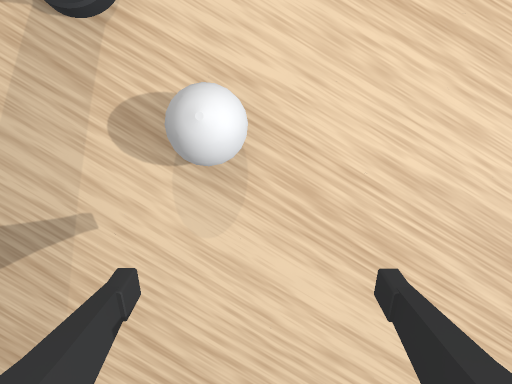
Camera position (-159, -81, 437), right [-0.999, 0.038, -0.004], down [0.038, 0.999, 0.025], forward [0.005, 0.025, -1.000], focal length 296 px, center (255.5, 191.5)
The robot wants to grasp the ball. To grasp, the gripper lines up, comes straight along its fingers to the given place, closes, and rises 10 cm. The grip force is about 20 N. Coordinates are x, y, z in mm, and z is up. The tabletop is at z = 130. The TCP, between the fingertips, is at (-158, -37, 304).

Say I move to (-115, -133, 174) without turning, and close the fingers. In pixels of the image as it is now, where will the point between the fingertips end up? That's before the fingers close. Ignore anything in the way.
(205, 127)

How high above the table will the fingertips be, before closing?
44 mm

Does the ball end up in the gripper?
Yes.

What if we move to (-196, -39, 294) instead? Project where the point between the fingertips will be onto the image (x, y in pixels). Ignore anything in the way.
(336, 267)

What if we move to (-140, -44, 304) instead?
(217, 267)

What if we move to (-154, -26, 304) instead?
(250, 305)

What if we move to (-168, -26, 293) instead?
(279, 296)

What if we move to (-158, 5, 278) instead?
(260, 342)

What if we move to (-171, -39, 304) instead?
(286, 275)

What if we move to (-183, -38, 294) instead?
(309, 271)

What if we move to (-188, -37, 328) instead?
(339, 300)
